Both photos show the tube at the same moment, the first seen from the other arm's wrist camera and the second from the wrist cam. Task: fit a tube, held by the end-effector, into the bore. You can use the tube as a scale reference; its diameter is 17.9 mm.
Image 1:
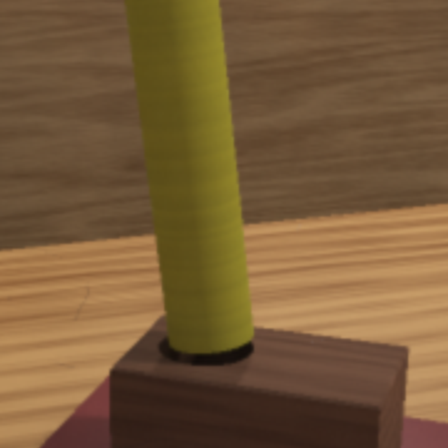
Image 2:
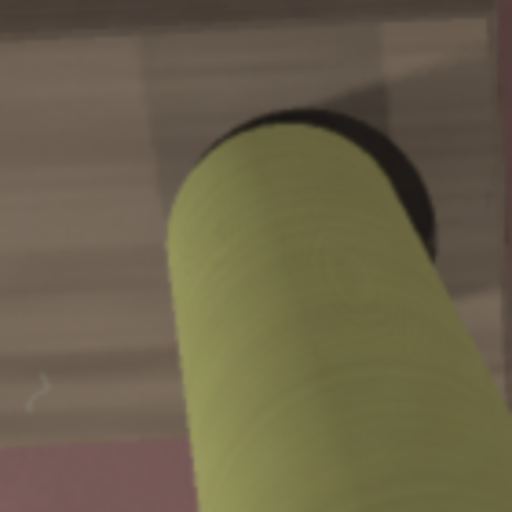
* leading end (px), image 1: x=211, y=337
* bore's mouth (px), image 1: x=205, y=347
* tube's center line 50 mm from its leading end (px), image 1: x=183, y=101
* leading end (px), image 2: x=286, y=240
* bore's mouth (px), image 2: x=305, y=238
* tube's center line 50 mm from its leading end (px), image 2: x=337, y=404
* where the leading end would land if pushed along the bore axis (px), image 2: x=288, y=233
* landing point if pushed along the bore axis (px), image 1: x=211, y=348
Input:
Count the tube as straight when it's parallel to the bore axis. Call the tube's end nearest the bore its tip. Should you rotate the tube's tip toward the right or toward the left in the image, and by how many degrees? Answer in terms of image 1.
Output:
Toward the left, 7°
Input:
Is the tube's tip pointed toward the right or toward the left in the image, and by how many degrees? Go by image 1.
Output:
Toward the right, 7°
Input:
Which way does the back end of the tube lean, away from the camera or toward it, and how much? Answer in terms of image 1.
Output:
Away from the camera, 2 degrees.
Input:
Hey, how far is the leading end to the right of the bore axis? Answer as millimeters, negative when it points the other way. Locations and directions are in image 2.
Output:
-1.3
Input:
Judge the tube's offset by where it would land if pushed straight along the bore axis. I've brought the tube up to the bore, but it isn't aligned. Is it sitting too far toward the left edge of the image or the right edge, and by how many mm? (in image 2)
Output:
The left edge, 1.3 mm
